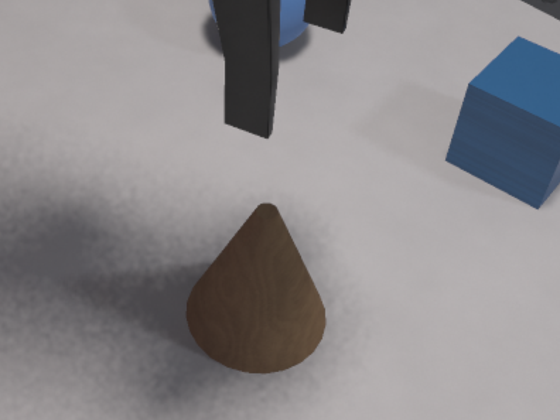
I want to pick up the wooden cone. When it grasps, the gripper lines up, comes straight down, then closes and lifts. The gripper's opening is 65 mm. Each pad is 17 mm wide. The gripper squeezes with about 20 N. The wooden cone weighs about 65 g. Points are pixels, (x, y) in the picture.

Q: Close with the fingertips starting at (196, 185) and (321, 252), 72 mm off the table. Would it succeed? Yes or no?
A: Yes
